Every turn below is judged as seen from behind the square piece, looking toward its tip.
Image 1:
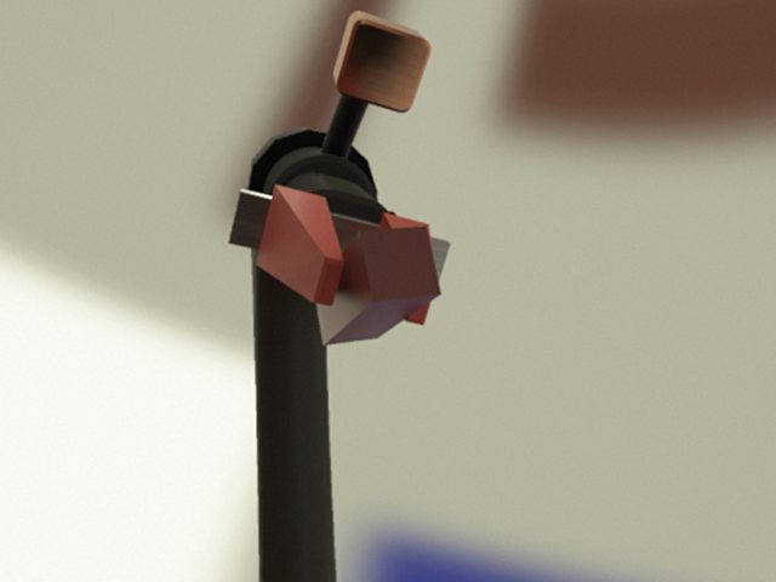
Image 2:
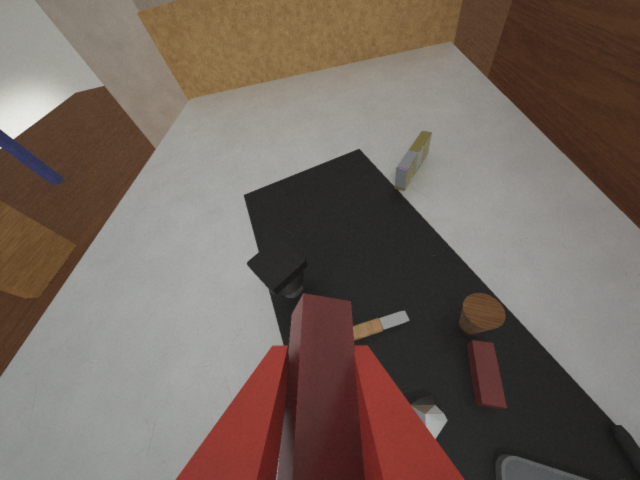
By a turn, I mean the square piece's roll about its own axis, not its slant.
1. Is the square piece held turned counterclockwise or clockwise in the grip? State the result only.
Clockwise

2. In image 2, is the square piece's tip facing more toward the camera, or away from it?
Away
